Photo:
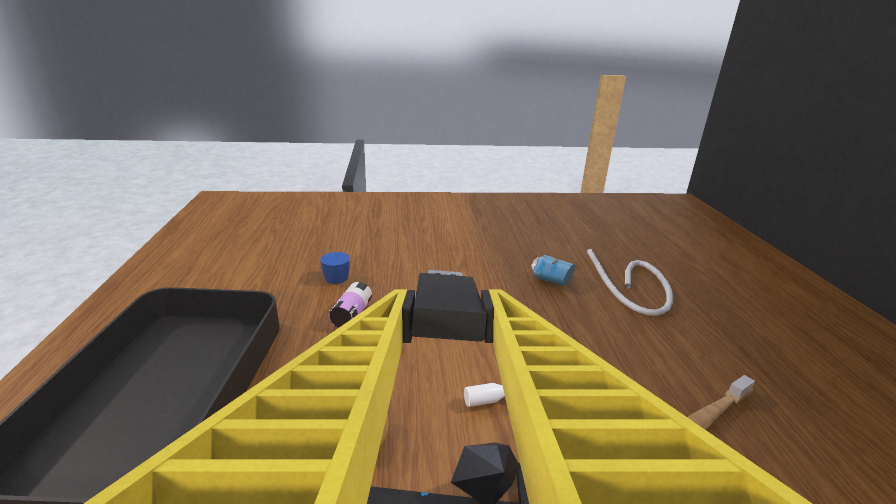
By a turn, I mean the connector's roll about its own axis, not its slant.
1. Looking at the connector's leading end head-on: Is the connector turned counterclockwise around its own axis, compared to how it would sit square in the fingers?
yes
